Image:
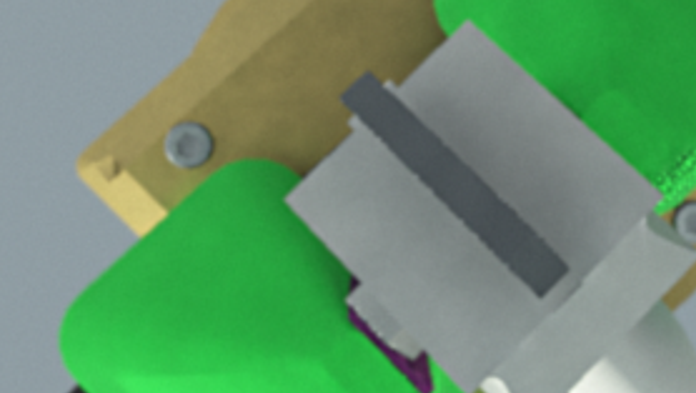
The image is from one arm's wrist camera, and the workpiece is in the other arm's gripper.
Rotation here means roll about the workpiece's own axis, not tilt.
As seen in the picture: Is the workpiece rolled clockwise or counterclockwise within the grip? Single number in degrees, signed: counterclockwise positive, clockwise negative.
2.2

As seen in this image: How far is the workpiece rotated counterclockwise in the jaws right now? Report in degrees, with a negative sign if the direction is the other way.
2.2

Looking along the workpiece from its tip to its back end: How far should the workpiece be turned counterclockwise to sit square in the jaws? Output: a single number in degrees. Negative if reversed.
-2.2
